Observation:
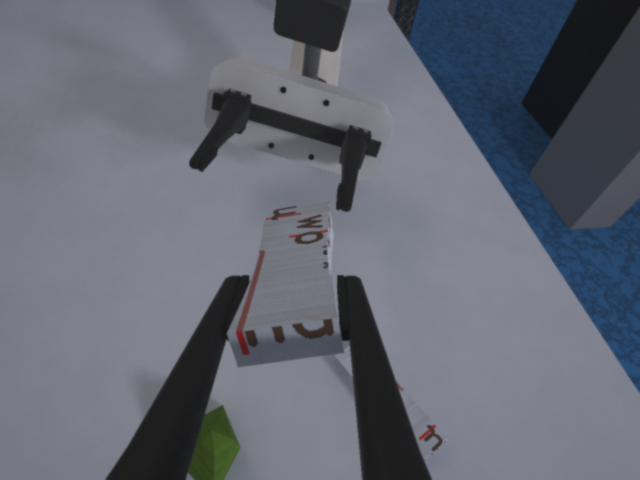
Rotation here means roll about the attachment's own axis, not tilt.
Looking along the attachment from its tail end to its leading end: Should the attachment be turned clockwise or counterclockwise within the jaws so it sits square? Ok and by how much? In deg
9.7° clockwise

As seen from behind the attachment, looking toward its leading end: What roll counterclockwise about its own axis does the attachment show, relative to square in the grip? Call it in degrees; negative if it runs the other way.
9.7
